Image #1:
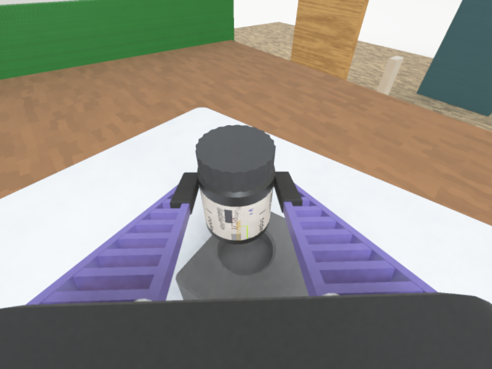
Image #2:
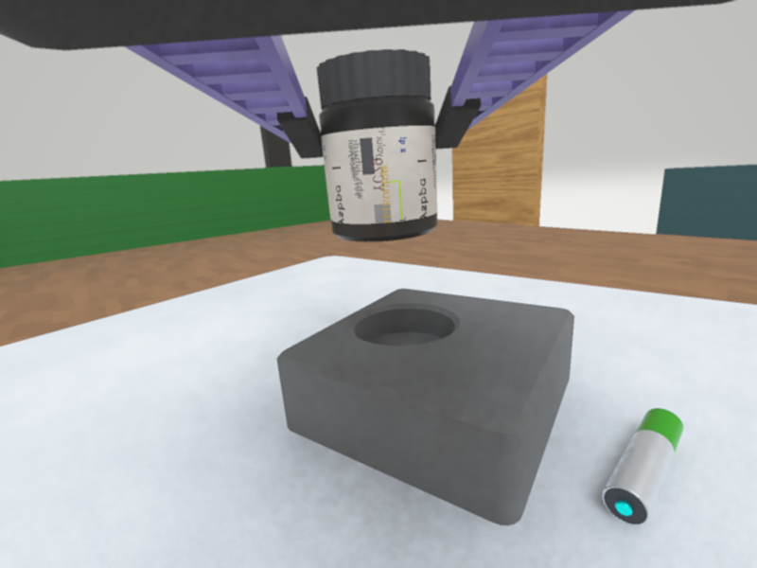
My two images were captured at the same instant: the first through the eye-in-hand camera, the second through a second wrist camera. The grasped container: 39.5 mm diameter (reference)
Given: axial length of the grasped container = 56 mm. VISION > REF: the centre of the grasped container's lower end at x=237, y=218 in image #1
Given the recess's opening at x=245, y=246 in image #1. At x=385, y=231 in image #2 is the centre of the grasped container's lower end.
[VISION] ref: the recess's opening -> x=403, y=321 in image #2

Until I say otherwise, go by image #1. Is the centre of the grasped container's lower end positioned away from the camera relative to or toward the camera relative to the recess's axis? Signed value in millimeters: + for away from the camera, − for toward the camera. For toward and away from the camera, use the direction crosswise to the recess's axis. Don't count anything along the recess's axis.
-4.9
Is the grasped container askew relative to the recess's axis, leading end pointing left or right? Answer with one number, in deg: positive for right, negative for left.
+1
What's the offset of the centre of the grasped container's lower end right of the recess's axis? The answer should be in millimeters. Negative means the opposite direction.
-5.3
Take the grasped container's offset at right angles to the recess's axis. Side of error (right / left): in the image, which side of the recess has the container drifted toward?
Left
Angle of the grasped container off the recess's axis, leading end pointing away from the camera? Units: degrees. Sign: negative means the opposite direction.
+2
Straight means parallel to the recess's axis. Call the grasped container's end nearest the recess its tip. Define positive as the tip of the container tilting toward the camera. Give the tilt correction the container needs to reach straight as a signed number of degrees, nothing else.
2
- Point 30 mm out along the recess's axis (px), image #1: x=245, y=221
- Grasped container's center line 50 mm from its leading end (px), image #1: x=235, y=155
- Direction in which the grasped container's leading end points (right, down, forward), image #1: [-0.01, 0.71, 0.71]
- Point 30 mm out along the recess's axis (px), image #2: x=399, y=251
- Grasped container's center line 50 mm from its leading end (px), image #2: x=374, y=84
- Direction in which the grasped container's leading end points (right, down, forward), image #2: [0.08, 0.95, 0.31]
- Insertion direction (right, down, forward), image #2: [0.07, 0.96, 0.28]
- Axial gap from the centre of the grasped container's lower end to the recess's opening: 38.8 mm
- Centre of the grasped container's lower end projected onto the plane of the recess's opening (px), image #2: x=391, y=326
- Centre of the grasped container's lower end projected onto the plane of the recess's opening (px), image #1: x=238, y=252
